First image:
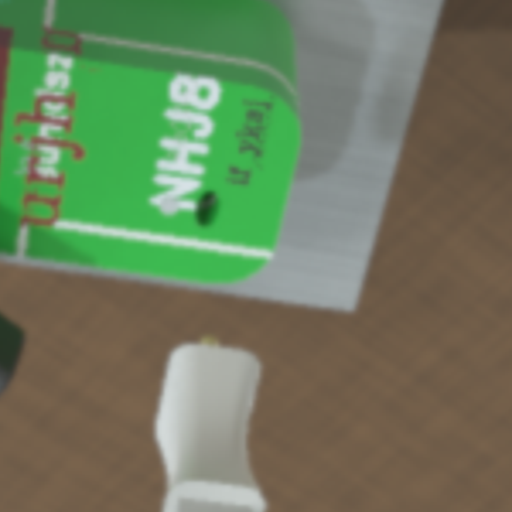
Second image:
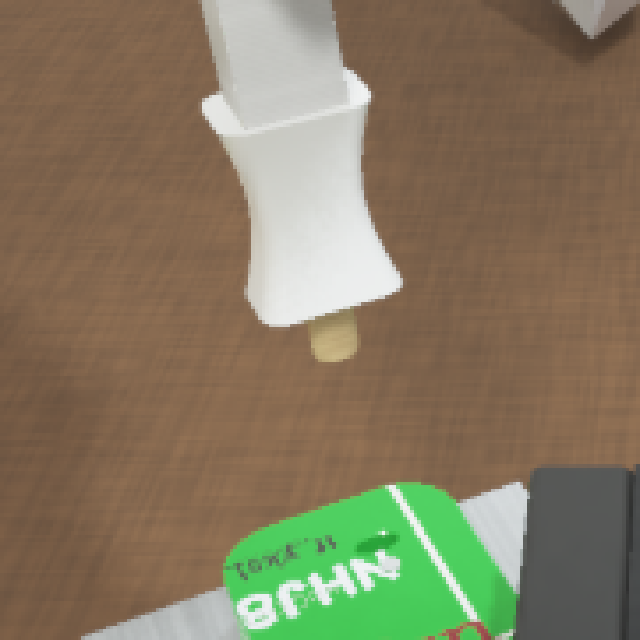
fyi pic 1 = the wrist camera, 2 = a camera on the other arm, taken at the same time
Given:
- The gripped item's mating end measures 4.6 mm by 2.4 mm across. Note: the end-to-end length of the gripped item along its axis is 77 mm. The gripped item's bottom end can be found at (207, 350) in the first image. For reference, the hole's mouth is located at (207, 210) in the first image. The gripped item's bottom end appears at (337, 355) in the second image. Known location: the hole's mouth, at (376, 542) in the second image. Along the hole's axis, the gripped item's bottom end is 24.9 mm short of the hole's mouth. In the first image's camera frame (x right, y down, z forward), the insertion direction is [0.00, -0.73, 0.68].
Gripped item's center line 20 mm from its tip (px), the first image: (207, 483)
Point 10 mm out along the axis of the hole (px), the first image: (207, 263)
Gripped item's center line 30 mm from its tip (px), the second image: (280, 73)
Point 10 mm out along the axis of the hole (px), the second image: (361, 471)
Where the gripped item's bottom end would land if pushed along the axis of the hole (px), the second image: (376, 542)
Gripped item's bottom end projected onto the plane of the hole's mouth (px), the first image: (207, 209)

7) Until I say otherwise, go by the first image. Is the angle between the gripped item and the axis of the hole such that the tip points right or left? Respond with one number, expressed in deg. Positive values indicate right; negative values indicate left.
+0.1

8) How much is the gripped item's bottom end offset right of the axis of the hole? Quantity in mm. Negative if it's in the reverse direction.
0.0
